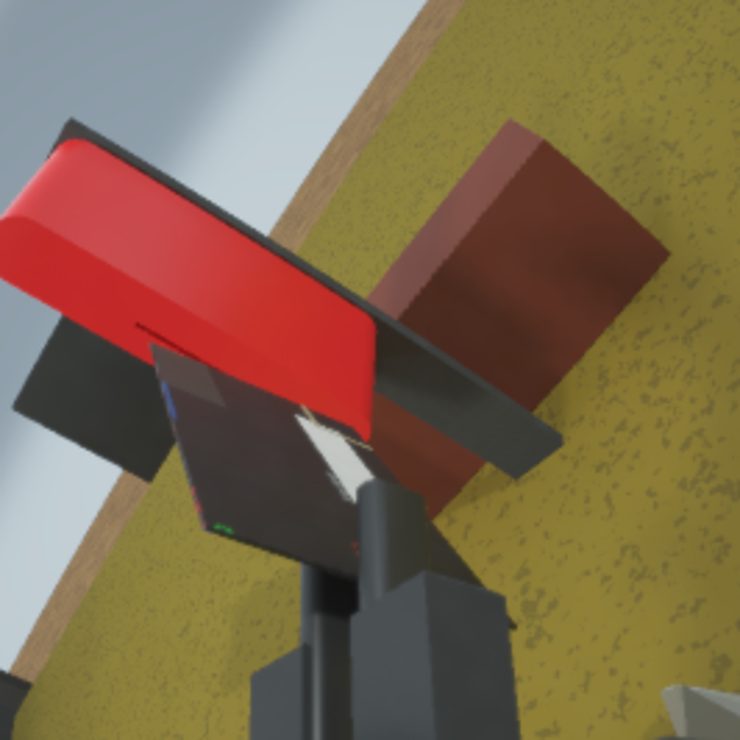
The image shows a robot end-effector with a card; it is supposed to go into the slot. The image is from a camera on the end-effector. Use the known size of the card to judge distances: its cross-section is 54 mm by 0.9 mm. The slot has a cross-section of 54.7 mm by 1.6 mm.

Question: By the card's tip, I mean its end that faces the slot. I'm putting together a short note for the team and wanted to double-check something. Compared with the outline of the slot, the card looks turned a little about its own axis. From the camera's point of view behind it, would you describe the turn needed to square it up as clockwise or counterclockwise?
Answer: Clockwise
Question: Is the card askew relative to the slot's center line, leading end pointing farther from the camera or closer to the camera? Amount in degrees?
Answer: farther, 25°
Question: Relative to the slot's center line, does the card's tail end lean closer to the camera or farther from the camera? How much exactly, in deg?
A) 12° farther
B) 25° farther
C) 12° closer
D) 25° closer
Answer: D
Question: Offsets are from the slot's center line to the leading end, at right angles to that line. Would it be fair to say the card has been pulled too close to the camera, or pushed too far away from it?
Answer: pulled
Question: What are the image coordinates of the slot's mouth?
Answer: (222, 374)
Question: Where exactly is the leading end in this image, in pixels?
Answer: (255, 387)
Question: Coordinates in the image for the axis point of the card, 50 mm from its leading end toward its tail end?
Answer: (311, 478)
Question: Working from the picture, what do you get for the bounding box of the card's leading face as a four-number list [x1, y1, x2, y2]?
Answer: [154, 343, 348, 428]
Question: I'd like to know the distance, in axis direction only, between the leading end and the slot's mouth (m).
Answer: 0.0261 m
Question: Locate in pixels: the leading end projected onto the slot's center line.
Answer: (205, 441)
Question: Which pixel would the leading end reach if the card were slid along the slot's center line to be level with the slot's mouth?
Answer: (270, 322)
